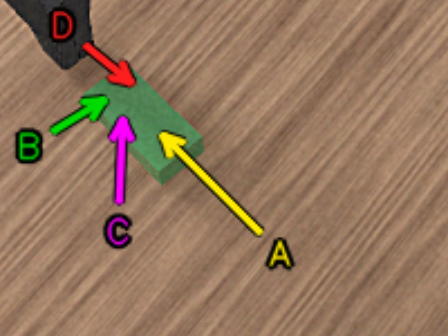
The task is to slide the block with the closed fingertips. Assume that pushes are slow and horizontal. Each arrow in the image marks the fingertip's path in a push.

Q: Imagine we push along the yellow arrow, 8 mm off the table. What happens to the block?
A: It slides along with almost no turn.
